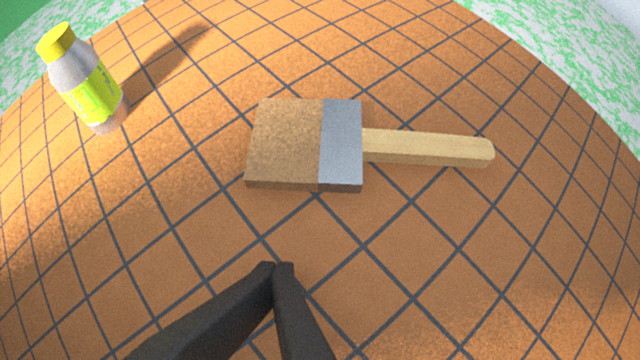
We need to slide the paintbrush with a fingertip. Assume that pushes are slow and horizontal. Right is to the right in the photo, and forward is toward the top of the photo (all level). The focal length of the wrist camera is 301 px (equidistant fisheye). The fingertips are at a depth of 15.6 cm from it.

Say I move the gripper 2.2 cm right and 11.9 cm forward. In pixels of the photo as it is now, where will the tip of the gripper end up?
(317, 105)

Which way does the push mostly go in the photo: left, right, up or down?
up

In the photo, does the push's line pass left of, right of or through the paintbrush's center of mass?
Left of it

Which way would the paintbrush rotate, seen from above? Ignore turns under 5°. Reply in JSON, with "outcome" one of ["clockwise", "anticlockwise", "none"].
{"outcome": "clockwise"}

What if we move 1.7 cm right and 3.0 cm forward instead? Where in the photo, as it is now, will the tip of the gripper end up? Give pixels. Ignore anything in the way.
(308, 227)

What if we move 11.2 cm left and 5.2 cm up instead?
(56, 241)

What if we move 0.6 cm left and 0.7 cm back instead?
(265, 291)
